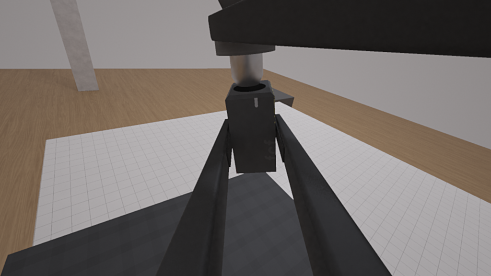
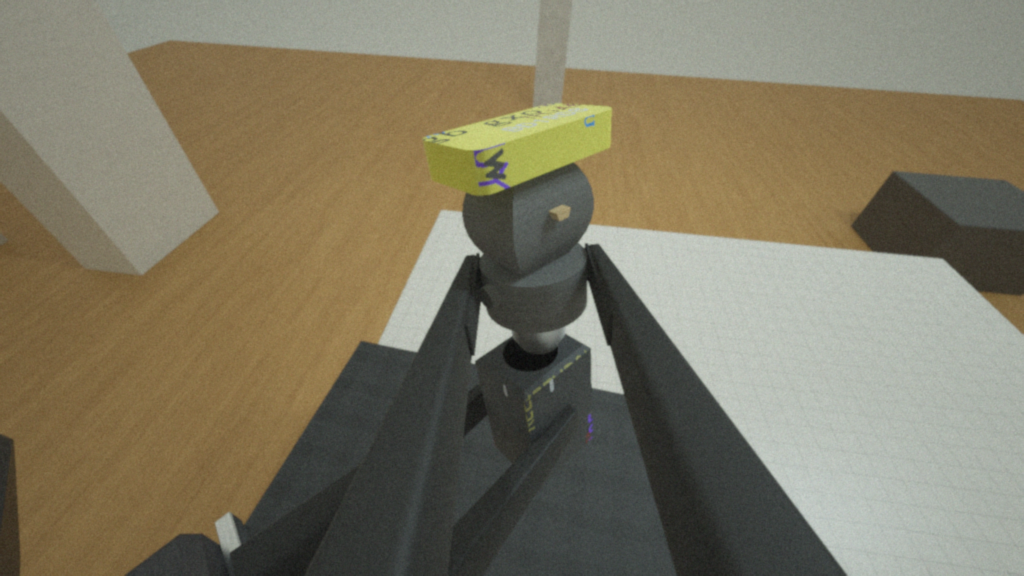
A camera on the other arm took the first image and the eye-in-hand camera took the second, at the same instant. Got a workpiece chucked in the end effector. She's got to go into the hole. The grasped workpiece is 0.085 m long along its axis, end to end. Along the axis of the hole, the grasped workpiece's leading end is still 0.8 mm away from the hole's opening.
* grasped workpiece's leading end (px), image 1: (248, 83)
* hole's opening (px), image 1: (249, 87)
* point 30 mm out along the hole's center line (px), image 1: (245, 38)
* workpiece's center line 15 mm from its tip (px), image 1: (246, 61)
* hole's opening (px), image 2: (530, 351)
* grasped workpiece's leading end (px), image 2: (539, 340)
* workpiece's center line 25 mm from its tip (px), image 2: (535, 290)
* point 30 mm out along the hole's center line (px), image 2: (522, 290)
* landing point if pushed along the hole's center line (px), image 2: (539, 341)
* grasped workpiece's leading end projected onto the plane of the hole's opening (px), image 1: (248, 84)
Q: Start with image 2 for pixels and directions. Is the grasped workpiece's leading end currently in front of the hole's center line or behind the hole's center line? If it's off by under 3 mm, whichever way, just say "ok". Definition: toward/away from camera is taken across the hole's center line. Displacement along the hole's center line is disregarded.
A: behind
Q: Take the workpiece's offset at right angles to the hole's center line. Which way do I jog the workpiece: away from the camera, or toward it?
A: toward
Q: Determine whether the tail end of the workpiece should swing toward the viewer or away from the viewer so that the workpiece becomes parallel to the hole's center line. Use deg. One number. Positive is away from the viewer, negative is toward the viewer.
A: 0
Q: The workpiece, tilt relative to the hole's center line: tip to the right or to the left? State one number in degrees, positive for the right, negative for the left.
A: -1
